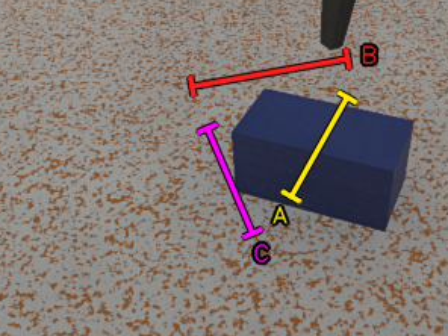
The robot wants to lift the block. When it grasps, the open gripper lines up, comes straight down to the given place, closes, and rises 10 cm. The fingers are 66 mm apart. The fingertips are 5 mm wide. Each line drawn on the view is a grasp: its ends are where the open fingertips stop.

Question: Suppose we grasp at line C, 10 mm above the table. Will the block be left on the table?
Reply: Yes
